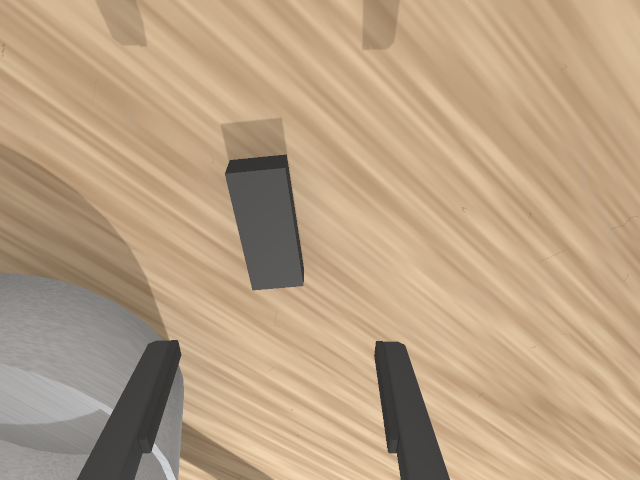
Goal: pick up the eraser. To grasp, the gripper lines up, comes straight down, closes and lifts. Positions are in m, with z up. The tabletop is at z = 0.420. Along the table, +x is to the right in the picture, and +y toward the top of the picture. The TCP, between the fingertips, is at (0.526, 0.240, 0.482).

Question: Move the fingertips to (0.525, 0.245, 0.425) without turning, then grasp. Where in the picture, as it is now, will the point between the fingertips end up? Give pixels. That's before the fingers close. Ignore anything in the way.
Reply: (283, 234)

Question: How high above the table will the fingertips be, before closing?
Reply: 0.005 m

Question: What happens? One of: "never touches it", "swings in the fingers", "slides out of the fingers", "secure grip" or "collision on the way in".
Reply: secure grip

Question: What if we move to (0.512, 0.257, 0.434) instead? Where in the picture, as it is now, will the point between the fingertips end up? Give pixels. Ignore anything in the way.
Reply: (248, 220)

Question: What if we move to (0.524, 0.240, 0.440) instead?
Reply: (280, 265)

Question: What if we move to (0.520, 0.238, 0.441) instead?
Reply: (269, 270)

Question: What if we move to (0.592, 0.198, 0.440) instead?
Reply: (440, 341)
